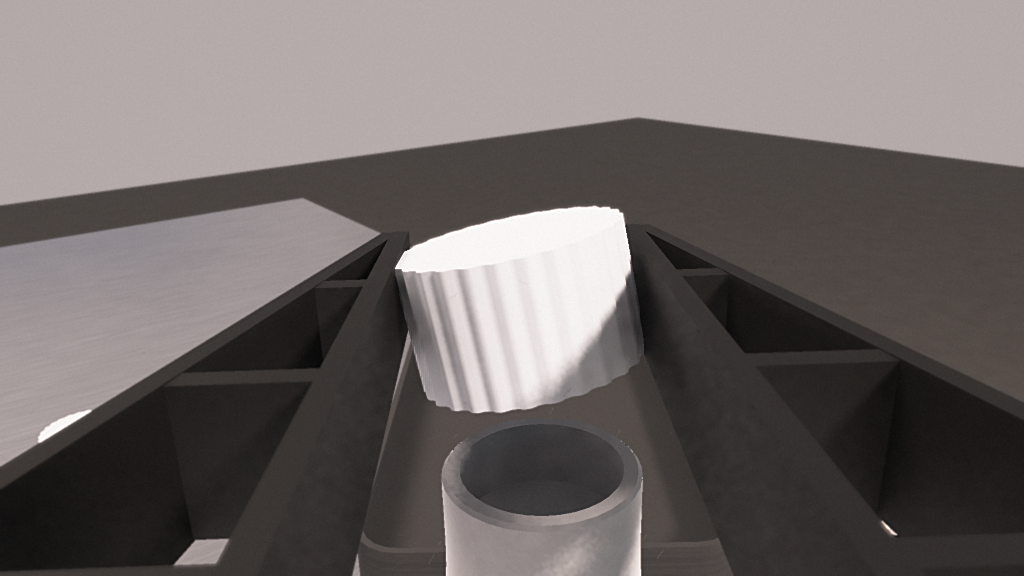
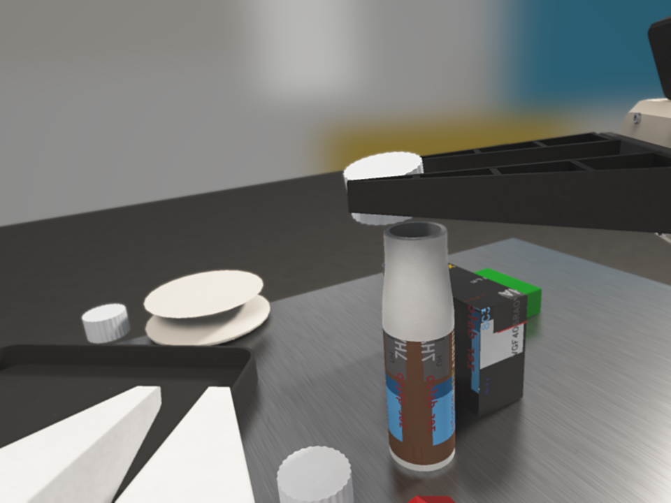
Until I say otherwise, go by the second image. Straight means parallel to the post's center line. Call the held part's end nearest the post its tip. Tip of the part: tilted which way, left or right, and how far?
6° to the right
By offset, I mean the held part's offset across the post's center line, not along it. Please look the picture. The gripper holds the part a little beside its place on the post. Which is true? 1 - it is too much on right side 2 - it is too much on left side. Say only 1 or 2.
2
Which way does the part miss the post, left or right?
left
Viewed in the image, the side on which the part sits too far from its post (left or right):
Left
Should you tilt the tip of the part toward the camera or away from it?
toward
